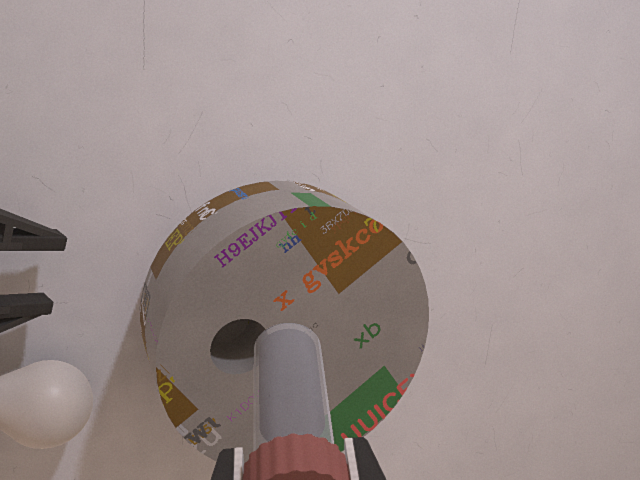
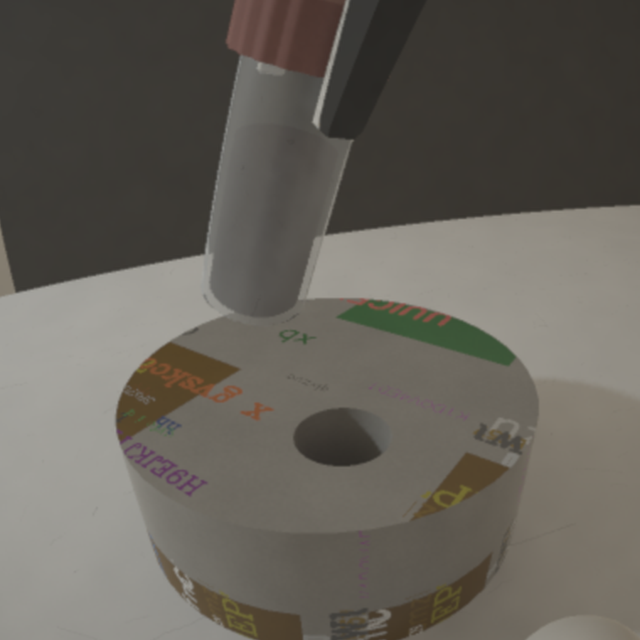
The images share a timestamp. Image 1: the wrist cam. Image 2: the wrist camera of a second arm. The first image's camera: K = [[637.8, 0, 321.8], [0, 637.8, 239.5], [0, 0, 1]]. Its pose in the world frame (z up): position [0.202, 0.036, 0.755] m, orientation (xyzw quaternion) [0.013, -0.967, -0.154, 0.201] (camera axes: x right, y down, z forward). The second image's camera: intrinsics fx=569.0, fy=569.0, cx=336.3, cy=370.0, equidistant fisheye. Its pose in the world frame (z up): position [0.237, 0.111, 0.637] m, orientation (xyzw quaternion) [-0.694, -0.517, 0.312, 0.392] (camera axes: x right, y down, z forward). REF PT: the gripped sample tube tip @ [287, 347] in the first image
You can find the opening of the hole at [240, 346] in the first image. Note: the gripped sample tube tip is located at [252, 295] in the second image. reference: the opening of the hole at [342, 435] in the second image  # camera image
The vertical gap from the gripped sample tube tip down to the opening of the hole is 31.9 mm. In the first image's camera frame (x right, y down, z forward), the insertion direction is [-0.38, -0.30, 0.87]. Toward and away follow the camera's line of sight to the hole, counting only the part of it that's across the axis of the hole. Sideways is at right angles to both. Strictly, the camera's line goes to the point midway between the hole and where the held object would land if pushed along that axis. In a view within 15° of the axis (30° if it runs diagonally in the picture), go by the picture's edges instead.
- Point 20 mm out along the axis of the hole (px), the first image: [257, 375]
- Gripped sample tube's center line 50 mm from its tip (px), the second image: [317, 22]
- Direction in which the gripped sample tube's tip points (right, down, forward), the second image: [-0.25, 0.72, 0.65]
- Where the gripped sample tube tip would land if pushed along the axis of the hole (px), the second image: [267, 436]
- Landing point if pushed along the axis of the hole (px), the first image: [255, 304]
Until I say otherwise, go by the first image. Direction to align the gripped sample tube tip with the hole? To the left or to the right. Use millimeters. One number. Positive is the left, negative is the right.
12.0
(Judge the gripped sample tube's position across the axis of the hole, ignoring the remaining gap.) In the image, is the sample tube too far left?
No
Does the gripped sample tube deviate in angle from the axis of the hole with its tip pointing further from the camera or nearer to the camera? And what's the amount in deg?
Nearer, 2 degrees
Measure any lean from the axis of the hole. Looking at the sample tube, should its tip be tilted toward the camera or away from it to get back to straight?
away
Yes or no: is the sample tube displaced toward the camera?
Yes
